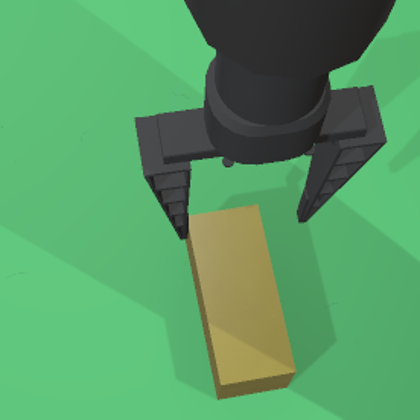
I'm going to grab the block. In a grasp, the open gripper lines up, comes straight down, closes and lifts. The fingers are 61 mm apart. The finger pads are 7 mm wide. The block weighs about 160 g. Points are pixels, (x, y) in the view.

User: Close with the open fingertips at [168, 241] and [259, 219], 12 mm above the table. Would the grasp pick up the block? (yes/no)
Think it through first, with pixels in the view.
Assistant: Way in: clear.
The fingers overlap it by 24 mm from their tips.
Width at the pads: 44 mm
Once gripped, the pads press on it head-on.
Weight: about 160 g
Center of mass: [237, 303], 54 mm horizontally from the middle of where it's gripped
The pads can hold that.
Answer: yes
